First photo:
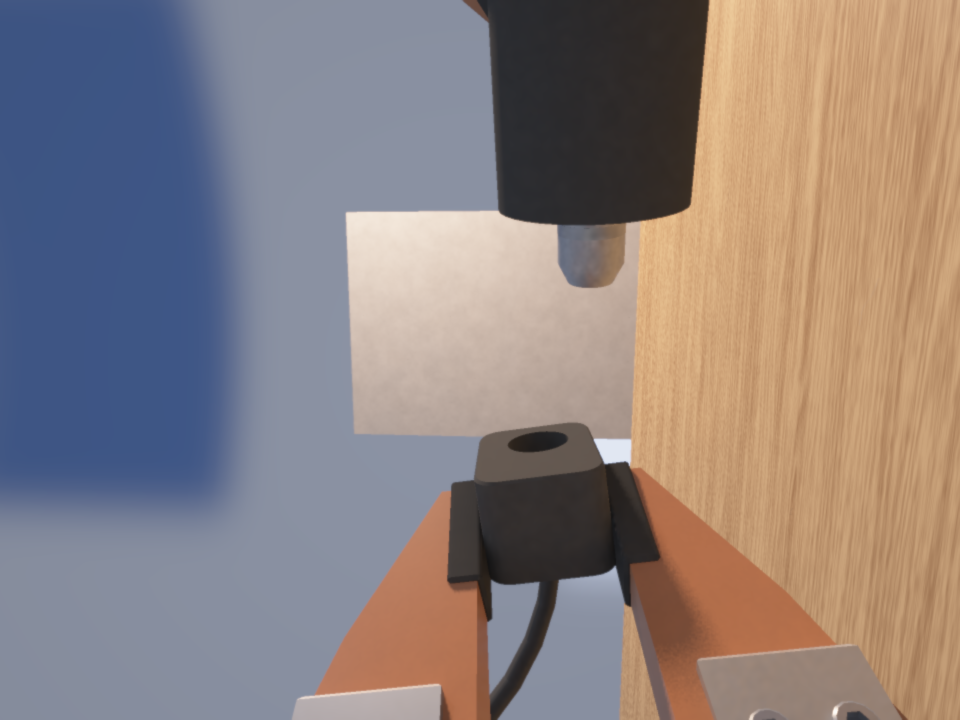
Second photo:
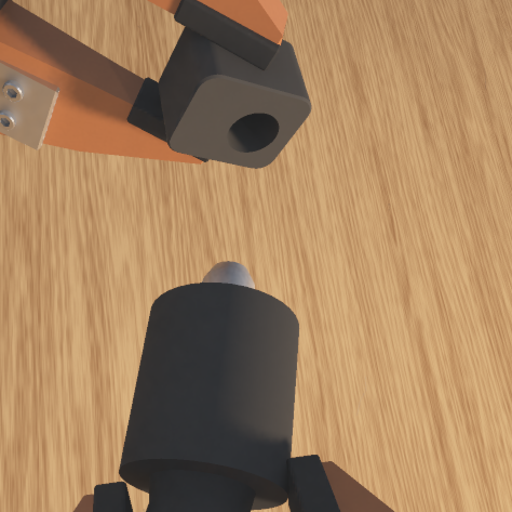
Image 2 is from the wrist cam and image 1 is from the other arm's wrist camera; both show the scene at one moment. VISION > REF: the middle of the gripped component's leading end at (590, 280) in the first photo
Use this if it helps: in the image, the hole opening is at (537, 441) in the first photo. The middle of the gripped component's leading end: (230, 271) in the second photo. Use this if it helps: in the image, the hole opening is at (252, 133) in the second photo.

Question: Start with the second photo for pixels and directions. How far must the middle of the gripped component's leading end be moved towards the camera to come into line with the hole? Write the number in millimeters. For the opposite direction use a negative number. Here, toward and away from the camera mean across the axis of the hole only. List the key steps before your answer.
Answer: The second photo: leading end at (230, 271), hole at (252, 133)
The first photo: leading end at (590, 280), hole at (537, 441)
Let g be the gap along the axis, d the offset away from the second photo's camera, and s the offset to the right in the second photo
s ≈ -9.9 mm
In the second photo it looks 22.8 mm out along the axis: 0.73 g + 0.68 d + 0.04 s = 22.8
In the first photo it looks 11.2 mm across the axis (right is positive): 0.79 d - 0.61 s = 11.2
Solving: g = 25.7 mm, d = 6.5 mm
=> 6.5

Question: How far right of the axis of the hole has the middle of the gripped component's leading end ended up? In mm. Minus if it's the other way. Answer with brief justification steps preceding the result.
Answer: Leading end at (230, 271), hole at (252, 133)
Gap along the axis ≈ 25.5 mm
Pushed straight in, it lands at (209, 168)
Its miss has a component of 50.0 px left
Scale that way ≈ 5.06 px/mm
Offset = 50.0 / 5.06 = 9.9 mm
=> -9.9

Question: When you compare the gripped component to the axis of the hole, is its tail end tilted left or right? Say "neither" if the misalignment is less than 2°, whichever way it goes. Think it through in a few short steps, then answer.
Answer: Leading end at (230, 271)
30 mm back along its center line: (210, 420)
If it were straight, that would be at (260, 422)
The difference has a component of 47.2 px left
At about 6.01 px/mm, that's 47.2 / 6.01 = 7.9 mm
Its tail end leans asin(7.9 / 30) = 15° that way, so its leading end points right
=> left

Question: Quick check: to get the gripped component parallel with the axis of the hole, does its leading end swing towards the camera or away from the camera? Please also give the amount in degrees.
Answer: 5° towards
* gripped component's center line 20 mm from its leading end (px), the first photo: (592, 140)
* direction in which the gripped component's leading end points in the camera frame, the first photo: [0.07, 0.90, 0.43]
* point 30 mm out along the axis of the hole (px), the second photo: (284, 261)
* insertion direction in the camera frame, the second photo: [-0.11, -0.89, 0.45]
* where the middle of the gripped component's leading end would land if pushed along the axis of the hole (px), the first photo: (608, 440)

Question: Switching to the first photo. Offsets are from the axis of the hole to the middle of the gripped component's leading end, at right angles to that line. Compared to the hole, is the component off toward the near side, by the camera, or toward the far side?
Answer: Toward the near side, 3.1 mm.

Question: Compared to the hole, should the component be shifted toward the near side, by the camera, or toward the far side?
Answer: Toward the far side, 3.1 mm.
